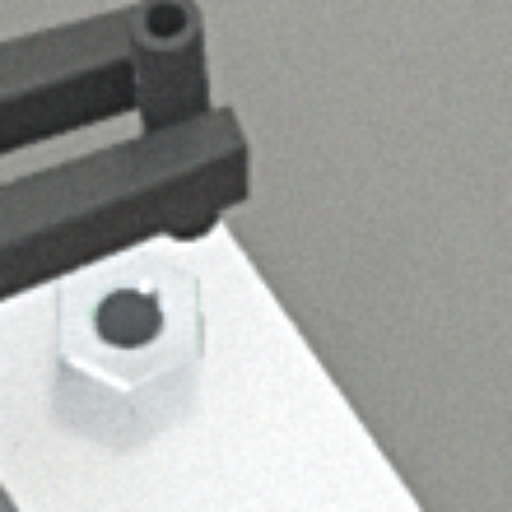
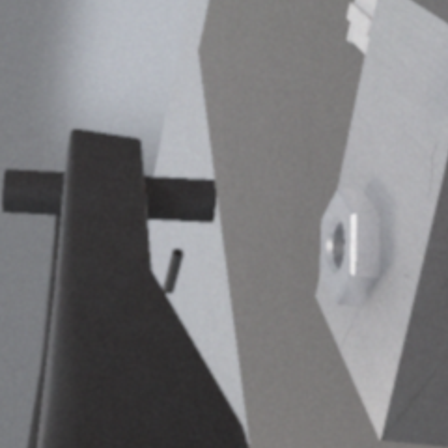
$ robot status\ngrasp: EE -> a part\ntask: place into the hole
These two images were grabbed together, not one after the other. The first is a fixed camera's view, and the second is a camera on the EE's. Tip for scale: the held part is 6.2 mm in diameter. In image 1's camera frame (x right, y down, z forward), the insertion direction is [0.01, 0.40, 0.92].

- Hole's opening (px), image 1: [127, 314]
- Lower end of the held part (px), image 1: [187, 212]
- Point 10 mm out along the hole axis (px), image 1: [122, 264]
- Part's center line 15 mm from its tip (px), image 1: [176, 119]
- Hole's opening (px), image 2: [335, 244]
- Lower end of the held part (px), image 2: [212, 201]
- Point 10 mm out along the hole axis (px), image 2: [263, 237]
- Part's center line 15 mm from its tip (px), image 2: [108, 195]
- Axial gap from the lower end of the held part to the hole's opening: 16.4 mm
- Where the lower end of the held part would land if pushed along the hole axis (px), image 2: [326, 213]
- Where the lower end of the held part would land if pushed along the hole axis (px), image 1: [192, 297]
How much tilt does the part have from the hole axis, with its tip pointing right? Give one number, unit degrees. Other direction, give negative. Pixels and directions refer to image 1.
1
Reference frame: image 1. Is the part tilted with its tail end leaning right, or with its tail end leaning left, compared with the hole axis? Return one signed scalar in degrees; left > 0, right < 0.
1
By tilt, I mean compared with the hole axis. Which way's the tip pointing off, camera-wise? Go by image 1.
Toward the camera.
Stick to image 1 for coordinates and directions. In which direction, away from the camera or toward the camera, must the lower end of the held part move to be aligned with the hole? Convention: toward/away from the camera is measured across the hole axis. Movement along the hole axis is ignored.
Toward
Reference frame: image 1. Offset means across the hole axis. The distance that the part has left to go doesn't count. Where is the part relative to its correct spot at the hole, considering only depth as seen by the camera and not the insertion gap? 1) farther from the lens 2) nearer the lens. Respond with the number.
1
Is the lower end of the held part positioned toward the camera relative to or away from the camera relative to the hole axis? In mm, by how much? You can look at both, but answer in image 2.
4.7 mm away
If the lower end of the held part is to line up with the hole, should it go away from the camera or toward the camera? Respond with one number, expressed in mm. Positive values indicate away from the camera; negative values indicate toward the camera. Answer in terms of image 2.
-4.7
